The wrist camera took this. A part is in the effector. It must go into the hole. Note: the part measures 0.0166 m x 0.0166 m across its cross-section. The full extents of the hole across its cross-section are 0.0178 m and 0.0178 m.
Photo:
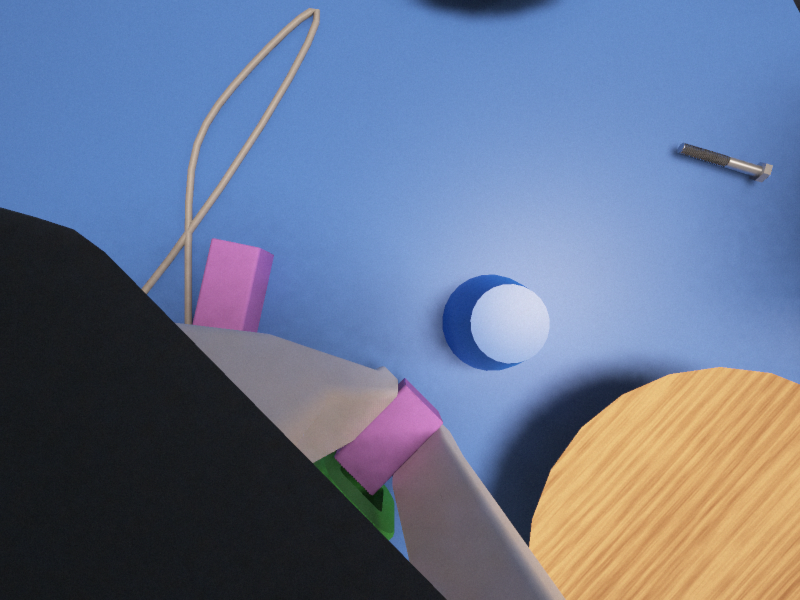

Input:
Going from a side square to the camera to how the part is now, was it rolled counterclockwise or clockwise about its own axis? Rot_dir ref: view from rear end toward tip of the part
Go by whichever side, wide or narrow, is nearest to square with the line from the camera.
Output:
Counterclockwise
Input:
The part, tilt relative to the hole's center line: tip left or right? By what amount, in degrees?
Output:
0 degrees
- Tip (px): (355, 467)
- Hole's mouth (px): (363, 480)
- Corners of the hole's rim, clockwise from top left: (346, 451), (383, 488), (381, 513), (339, 470)
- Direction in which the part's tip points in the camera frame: [-0.71, 0.71, -0.03]
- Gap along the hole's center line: 1 mm
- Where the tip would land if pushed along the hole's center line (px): (353, 469)
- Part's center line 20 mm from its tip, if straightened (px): (399, 422)
